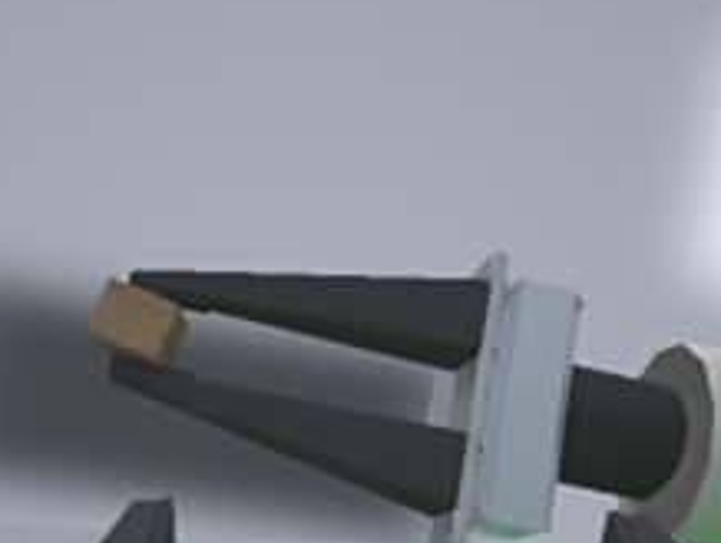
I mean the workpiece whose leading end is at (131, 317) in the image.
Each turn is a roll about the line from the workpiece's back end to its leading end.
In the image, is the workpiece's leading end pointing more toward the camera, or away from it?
toward
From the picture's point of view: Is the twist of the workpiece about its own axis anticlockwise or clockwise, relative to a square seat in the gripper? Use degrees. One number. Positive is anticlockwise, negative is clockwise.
-14
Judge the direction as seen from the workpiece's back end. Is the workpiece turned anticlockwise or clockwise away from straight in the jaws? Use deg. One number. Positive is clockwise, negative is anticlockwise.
-14
